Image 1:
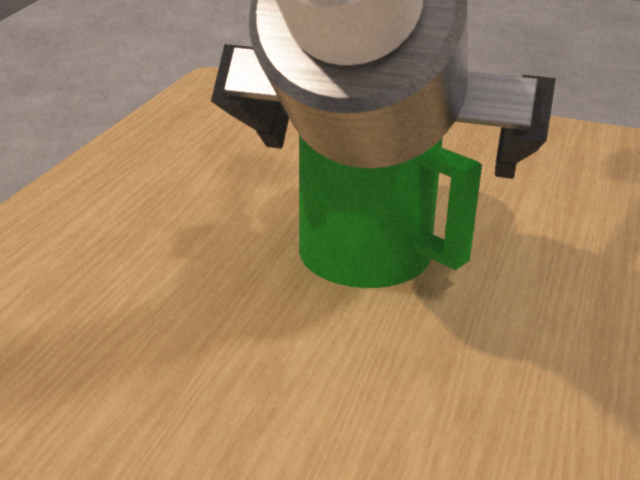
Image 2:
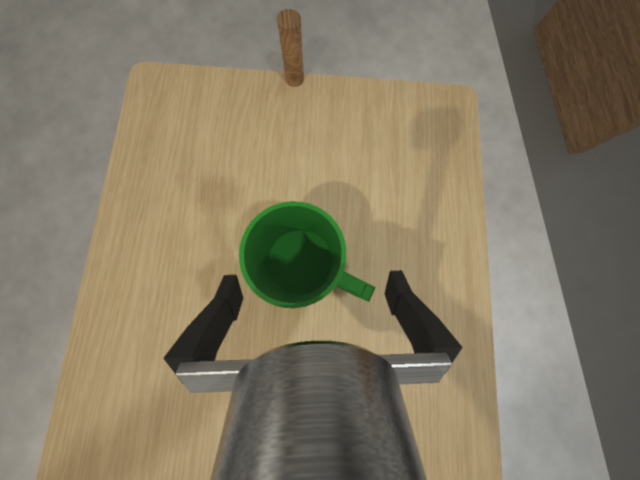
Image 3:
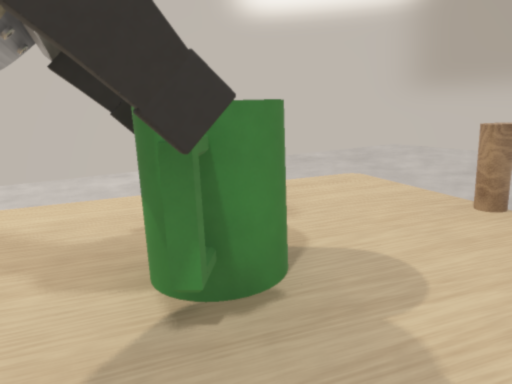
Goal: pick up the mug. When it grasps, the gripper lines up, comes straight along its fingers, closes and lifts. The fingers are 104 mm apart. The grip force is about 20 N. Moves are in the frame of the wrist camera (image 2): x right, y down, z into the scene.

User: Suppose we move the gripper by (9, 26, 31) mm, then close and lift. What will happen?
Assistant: A finger catches its edge, and pushes it aside.

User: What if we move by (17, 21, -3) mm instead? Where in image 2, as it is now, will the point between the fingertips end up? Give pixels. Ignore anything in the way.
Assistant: (338, 316)

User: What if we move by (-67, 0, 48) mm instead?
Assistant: (243, 274)
